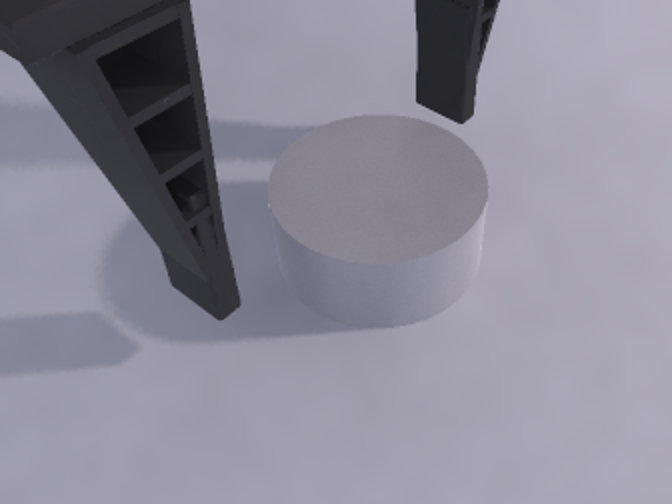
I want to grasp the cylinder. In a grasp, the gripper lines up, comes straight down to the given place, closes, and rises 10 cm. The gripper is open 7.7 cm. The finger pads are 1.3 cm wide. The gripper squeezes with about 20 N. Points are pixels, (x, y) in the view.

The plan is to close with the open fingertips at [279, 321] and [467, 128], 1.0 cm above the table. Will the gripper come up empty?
No.
